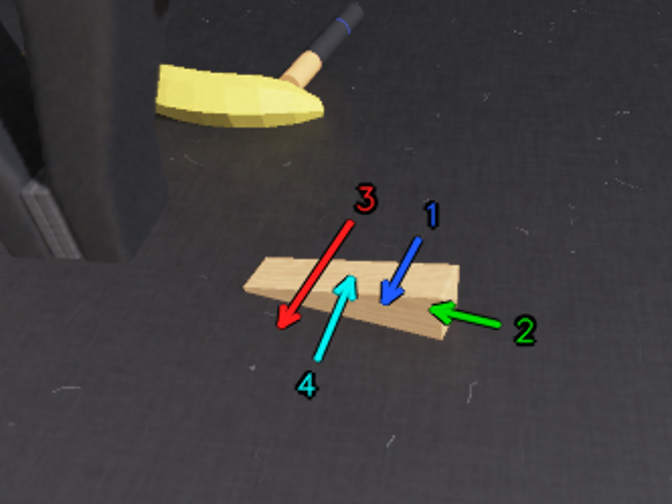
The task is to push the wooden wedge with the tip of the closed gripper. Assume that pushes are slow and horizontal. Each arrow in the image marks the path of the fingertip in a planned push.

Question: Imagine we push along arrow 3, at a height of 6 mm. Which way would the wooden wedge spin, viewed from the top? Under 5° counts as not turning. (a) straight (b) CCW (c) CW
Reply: b
